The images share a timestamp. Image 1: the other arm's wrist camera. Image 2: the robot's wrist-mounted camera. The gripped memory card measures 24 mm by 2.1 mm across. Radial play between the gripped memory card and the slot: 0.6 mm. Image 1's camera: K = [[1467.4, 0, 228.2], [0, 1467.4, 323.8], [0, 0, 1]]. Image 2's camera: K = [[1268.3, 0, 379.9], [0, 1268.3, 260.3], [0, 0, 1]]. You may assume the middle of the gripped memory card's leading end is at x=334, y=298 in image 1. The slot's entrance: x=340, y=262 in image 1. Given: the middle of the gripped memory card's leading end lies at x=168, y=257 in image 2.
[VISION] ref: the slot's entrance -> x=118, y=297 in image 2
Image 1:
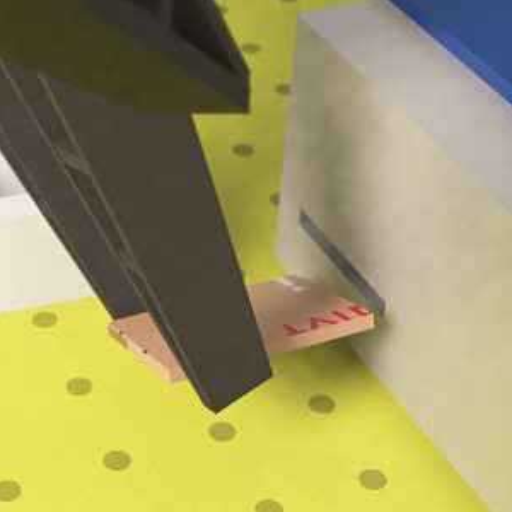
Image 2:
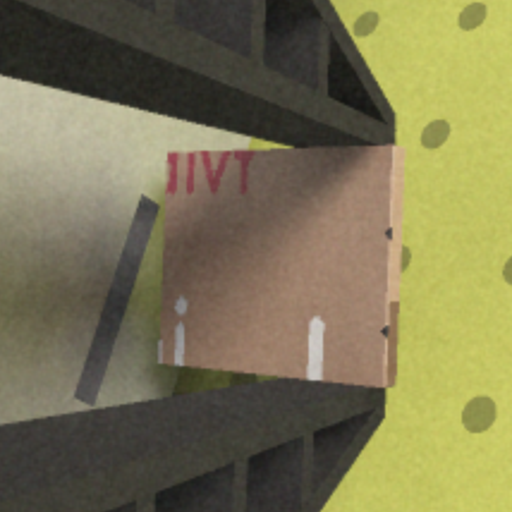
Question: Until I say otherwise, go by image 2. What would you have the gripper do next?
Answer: Swing the gripped memory card's rear end 2° up in the image, pivoting on its leading end. Roll it 23° clockwise, as seen from its rear end. Shift the gripped memory card 4.6 mm down in the image and 3.7 mm closer to the camera. Then push it straight in.
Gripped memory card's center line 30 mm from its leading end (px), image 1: x=149, y=348
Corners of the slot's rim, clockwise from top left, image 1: x=300, y=208, x=386, y=302, x=383, y=319, x=299, y=224
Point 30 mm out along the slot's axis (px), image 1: x=163, y=314
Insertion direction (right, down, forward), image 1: [0.88, -0.27, 0.38]
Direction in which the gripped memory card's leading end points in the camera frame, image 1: [0.90, -0.24, 0.35]
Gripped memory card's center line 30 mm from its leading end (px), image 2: x=379, y=266
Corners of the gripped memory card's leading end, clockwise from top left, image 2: x=165, y=152, x=179, y=153, x=170, y=362, x=157, y=363
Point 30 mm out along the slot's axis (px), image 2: x=327, y=300
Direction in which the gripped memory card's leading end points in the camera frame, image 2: [-0.81, -0.03, 0.59]
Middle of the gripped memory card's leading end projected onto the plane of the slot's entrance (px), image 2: x=142, y=258
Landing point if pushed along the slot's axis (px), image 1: x=359, y=291
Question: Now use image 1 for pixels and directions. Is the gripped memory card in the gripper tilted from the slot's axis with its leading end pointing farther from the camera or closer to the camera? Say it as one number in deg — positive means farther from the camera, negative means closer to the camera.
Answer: -2
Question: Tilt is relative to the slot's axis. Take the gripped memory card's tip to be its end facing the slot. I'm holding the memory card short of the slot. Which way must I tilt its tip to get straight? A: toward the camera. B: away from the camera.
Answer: B
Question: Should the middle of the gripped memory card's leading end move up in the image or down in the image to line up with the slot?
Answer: Up
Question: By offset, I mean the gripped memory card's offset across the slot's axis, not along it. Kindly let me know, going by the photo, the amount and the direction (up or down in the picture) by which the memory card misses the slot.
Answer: Down, 5.1 mm
